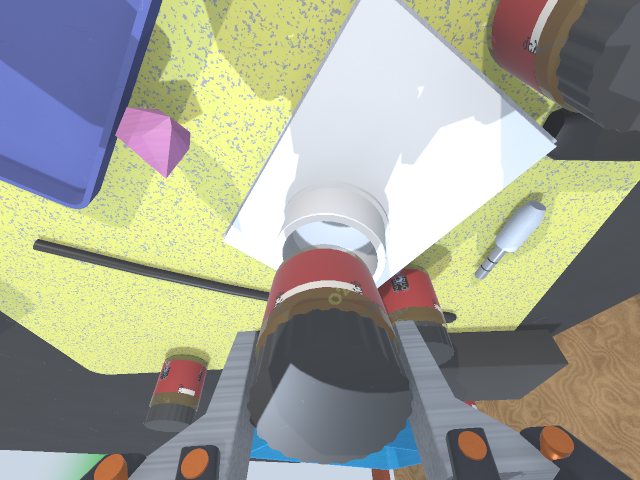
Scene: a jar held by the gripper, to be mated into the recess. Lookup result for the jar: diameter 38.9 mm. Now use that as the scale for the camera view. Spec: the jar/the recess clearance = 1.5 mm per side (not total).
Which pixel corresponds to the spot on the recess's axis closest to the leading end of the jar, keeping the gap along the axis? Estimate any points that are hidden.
(323, 290)

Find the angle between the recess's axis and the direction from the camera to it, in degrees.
43°

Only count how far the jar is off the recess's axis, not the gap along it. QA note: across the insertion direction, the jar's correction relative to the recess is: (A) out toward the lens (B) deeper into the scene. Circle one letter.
B

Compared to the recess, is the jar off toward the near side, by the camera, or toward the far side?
Toward the near side, 1.2 mm.

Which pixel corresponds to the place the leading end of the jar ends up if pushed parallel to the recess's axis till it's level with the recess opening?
(328, 258)

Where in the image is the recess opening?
(329, 260)

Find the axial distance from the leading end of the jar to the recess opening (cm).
1.77 cm

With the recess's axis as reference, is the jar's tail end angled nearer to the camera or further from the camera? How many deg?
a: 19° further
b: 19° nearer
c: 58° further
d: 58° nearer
b

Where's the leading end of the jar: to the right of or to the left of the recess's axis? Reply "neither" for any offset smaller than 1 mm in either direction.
neither

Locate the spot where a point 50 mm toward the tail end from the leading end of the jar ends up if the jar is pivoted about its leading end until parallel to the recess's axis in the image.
(297, 431)

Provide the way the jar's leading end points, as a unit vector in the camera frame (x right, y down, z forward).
[-0.02, -0.35, 0.93]

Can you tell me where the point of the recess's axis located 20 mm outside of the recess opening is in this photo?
(323, 295)

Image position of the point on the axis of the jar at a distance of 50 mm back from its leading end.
(329, 397)

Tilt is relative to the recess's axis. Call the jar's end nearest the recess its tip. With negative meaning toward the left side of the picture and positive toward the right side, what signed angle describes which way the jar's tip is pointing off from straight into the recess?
-7°

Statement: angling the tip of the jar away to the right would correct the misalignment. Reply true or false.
true

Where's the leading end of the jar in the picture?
(322, 288)

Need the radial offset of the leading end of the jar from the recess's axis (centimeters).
0.13 cm
